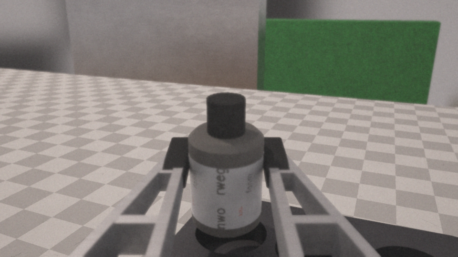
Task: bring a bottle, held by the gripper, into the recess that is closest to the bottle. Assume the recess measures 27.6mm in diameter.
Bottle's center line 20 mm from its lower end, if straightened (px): [226, 170]
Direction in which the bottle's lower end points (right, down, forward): [0.00, 0.92, 0.40]
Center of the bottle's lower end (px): [226, 218]
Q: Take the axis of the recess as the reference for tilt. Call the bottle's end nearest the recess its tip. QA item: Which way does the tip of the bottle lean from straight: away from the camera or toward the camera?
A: The tip leans 6° away from the camera.
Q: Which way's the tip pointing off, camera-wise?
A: Away from the camera.
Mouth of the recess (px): [231, 231]
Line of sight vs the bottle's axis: 53°
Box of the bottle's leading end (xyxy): [197, 201, 255, 238]
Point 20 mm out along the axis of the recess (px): [231, 185]
